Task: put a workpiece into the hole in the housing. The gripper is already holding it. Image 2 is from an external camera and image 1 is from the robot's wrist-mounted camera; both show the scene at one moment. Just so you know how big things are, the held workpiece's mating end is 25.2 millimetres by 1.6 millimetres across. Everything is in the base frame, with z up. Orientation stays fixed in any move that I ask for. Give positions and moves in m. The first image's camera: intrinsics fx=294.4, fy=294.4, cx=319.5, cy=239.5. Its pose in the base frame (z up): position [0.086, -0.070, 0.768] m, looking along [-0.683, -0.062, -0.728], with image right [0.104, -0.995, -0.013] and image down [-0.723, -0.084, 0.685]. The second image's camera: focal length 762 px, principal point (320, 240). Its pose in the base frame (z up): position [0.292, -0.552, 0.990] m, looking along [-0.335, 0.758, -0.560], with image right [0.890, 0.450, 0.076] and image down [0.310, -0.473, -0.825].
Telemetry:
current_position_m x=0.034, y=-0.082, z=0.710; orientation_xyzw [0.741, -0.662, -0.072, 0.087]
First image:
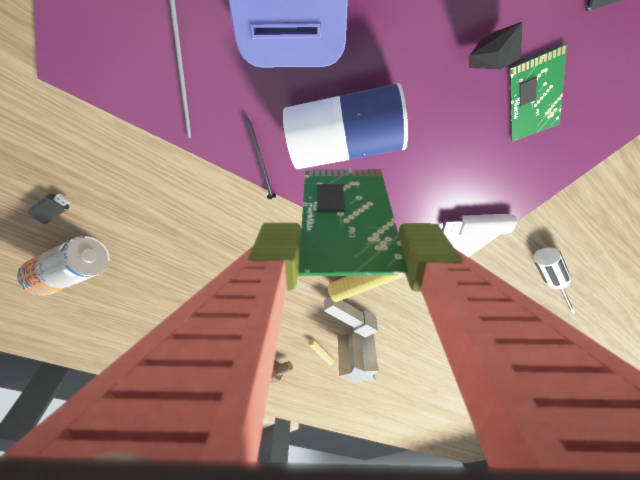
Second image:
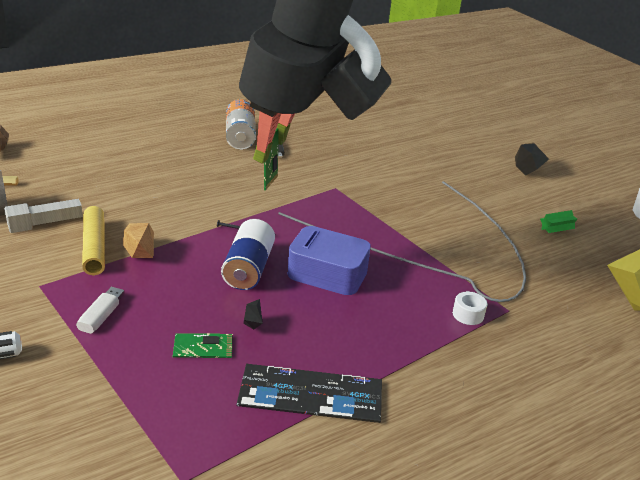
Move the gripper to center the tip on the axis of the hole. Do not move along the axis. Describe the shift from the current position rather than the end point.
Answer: x=0.028, y=0.026, z=0.000
